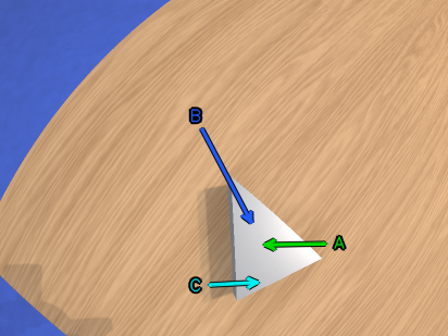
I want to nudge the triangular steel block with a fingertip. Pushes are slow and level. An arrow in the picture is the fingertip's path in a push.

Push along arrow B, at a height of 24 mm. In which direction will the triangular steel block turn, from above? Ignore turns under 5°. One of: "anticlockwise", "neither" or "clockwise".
neither
